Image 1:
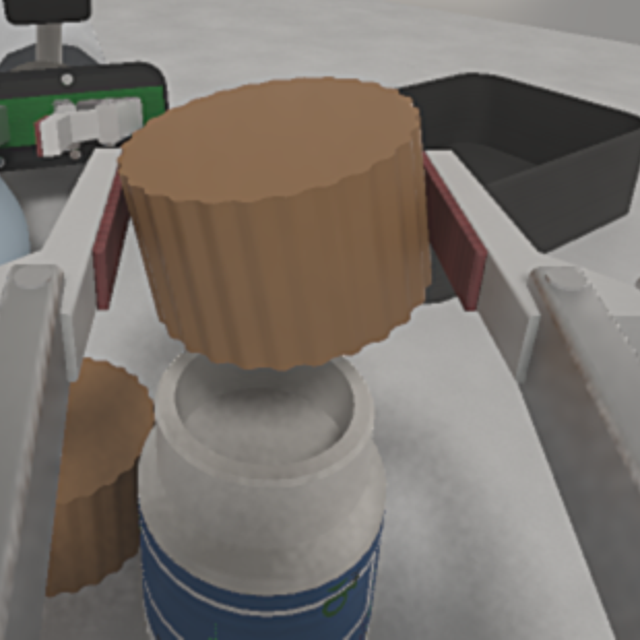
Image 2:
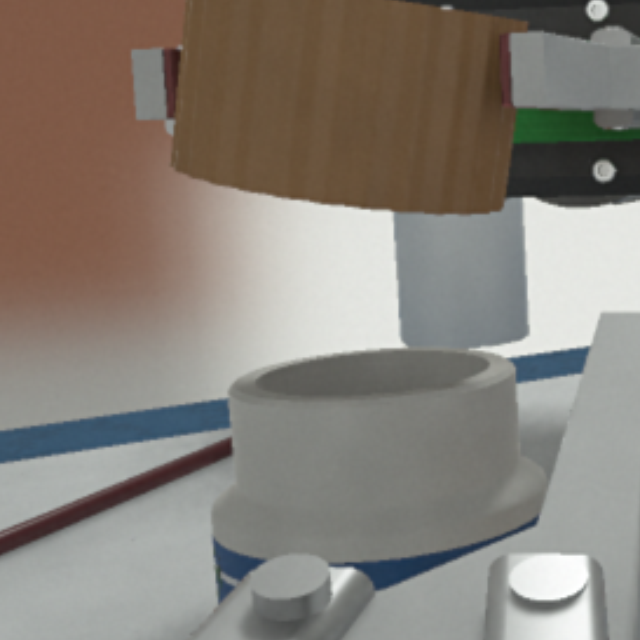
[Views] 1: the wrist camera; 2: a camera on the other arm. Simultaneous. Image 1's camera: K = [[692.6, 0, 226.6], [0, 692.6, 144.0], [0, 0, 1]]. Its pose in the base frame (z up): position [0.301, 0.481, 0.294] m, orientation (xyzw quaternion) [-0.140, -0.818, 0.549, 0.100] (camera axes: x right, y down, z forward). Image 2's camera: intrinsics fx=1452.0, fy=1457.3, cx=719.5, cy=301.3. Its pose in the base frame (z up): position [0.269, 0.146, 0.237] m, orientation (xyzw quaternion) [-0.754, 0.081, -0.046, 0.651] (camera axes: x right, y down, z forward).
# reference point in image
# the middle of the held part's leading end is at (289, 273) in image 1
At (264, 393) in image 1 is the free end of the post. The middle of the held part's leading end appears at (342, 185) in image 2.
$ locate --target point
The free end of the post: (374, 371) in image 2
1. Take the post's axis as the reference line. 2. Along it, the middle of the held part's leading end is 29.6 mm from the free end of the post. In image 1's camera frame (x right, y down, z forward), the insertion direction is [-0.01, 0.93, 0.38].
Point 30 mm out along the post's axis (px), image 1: (269, 267)
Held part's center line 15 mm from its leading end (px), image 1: (277, 203)
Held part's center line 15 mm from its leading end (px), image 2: (352, 89)
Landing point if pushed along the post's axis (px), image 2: (356, 369)
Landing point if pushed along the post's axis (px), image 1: (283, 398)
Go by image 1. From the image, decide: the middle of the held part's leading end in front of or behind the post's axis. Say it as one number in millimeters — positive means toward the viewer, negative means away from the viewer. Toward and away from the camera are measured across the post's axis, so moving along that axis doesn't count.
1
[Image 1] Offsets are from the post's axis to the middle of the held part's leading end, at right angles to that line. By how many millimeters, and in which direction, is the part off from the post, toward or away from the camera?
1 mm toward the camera
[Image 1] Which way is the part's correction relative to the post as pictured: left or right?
Left
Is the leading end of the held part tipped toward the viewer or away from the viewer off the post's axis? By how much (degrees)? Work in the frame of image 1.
Away, 2°
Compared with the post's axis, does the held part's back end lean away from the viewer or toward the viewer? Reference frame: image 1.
Toward
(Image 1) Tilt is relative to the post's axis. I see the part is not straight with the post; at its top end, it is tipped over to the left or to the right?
It is tipped to the left.
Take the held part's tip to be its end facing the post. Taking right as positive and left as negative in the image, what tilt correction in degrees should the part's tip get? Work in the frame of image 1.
-11°
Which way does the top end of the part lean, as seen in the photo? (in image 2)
Right
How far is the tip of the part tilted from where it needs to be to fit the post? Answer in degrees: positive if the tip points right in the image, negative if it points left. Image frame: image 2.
-10°
